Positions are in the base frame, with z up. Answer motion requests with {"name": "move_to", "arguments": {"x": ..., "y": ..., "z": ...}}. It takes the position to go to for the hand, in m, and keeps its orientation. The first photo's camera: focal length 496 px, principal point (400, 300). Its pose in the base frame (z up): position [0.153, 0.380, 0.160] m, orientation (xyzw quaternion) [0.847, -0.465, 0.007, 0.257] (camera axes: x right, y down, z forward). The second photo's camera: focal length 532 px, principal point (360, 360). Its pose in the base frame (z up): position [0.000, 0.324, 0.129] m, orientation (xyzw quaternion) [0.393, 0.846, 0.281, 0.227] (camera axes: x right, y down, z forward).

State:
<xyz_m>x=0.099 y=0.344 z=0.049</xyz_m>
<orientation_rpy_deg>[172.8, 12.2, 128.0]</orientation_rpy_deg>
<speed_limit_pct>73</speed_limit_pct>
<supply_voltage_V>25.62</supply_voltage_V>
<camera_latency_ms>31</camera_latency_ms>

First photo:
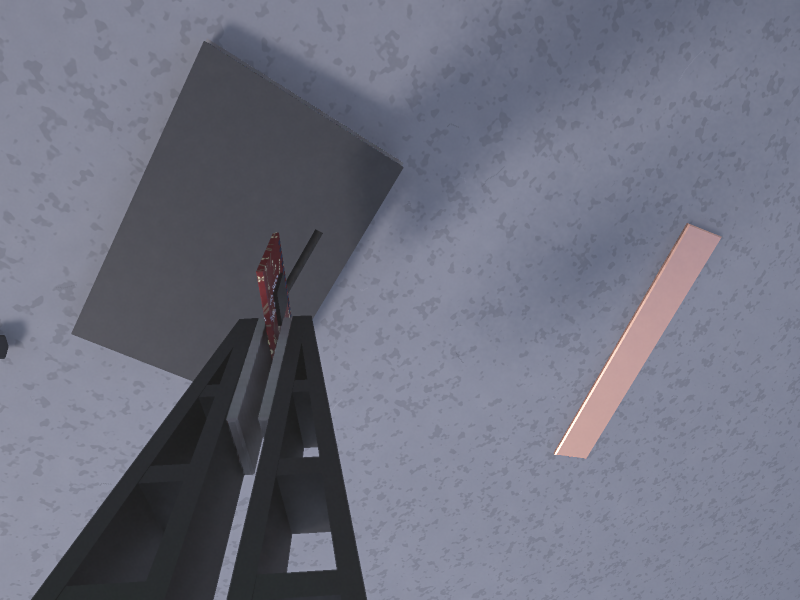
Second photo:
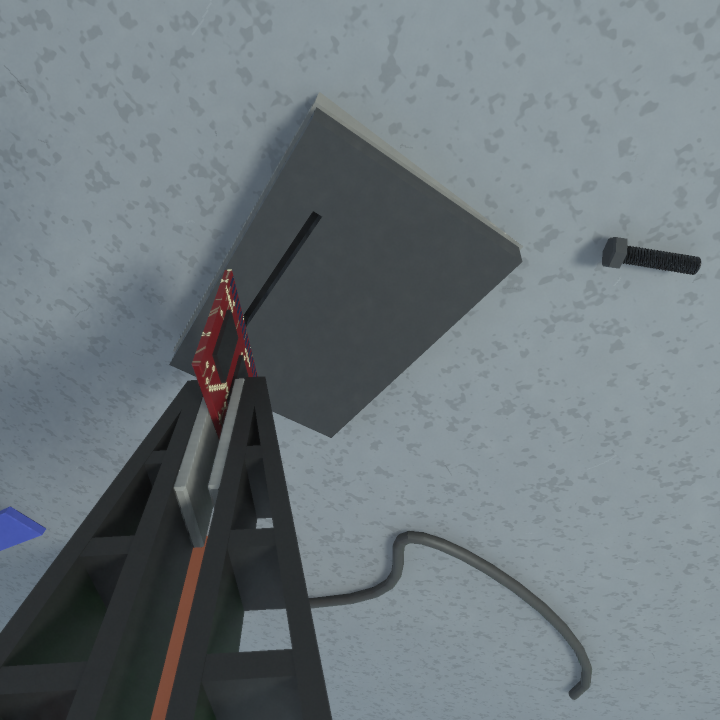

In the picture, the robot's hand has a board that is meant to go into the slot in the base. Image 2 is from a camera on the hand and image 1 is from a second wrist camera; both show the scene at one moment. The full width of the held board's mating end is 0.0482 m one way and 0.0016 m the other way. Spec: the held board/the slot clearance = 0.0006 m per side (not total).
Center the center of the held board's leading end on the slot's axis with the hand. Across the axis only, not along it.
{"name": "move_to", "arguments": {"x": 0.094, "y": 0.344, "z": 0.049}}

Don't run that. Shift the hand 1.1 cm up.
{"name": "move_to", "arguments": {"x": 0.099, "y": 0.344, "z": 0.060}}

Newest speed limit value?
73%
